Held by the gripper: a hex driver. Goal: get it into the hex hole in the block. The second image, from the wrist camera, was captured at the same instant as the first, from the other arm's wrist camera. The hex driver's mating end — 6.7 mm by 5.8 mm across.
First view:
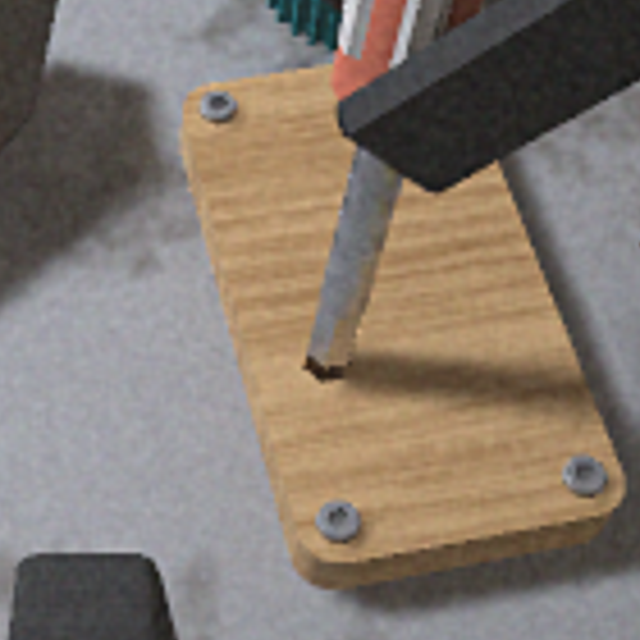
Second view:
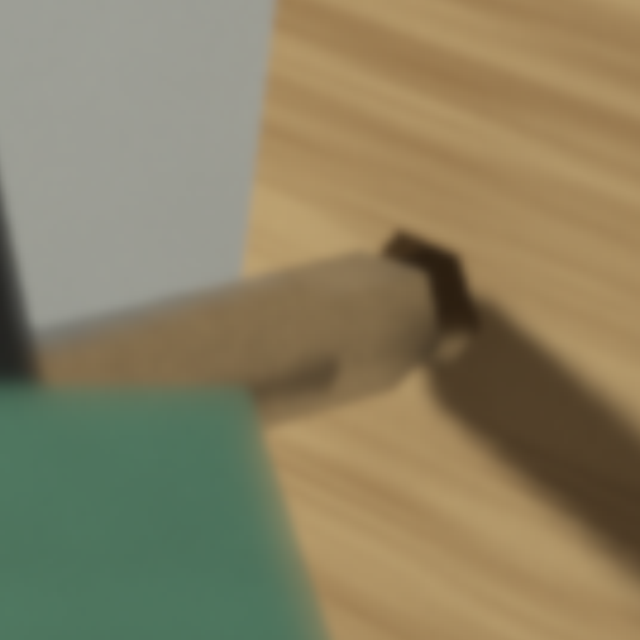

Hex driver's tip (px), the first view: [329, 352]
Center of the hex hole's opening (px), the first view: [326, 362]
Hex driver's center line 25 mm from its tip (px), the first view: [365, 218]
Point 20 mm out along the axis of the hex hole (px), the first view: [343, 285]
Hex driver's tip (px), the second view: [382, 318]
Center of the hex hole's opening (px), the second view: [419, 300]
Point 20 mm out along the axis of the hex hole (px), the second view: [129, 427]
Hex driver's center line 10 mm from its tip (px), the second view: [271, 348]
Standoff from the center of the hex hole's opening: 2.8 mm
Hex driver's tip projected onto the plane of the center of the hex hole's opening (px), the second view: [419, 302]
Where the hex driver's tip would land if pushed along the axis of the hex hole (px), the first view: [326, 362]

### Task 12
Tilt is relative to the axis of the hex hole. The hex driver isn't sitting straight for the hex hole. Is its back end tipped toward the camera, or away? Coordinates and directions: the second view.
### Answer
Toward

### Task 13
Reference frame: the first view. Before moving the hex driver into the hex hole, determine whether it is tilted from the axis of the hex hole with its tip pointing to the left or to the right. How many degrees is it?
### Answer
2° left

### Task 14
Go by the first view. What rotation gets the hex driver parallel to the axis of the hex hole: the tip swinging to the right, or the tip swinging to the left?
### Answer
Right
